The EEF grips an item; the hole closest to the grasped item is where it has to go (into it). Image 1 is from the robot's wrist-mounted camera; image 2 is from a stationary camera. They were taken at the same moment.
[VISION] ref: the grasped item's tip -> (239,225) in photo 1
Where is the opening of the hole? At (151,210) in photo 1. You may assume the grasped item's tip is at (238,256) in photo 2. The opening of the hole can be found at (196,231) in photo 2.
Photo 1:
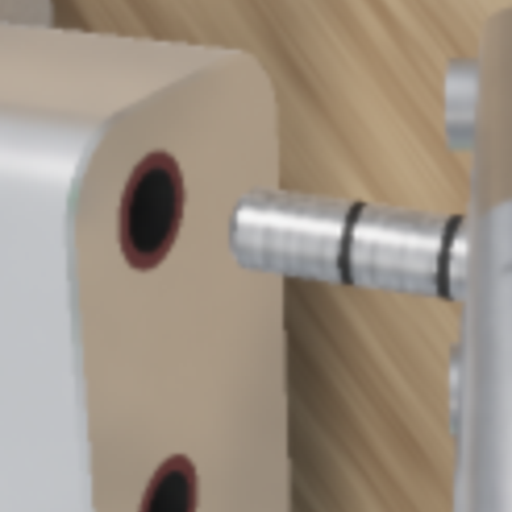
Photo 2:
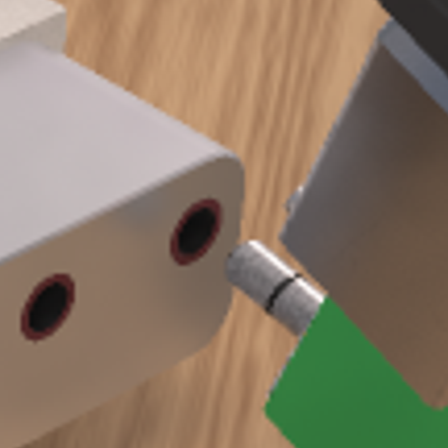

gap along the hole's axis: 7.8 mm
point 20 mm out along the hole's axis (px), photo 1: (385,246)
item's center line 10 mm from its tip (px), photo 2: (290,299)
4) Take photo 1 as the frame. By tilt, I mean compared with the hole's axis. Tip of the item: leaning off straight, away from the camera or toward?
Toward
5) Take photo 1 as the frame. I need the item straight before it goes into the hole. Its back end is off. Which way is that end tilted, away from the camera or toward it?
Away from the camera.
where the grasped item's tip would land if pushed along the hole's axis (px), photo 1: (150,212)
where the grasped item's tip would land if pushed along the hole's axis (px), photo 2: (196,230)
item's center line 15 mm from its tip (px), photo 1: (428,253)
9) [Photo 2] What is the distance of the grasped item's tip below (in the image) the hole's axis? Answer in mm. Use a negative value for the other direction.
-0.1
